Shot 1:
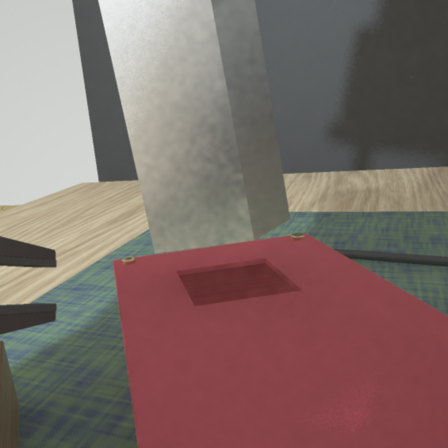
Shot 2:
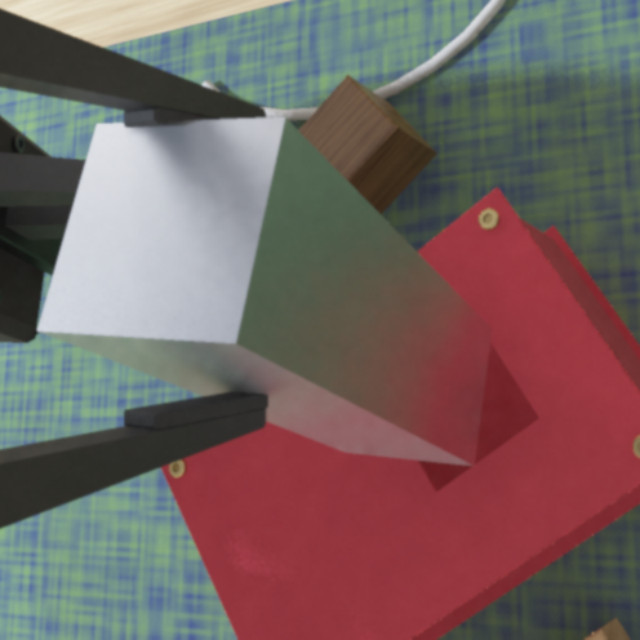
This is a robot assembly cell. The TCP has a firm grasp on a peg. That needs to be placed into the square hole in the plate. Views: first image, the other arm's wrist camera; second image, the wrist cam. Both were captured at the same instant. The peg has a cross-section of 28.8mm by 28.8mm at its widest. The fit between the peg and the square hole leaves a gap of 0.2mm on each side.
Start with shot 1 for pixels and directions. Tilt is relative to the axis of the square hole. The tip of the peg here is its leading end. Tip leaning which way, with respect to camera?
Toward the camera.
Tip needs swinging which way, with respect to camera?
Away from the camera.
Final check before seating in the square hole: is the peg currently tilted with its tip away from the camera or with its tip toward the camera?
It is tilted with its tip 8° toward the camera.
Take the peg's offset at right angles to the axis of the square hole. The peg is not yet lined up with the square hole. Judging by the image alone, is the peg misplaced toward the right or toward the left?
Toward the left
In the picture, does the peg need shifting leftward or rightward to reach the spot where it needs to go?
It needs shifting rightward.
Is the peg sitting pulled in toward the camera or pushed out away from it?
Pulled in toward the camera, 1.3 mm.
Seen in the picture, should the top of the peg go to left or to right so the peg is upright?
right
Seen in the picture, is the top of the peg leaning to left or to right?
left
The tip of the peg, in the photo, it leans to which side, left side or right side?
right
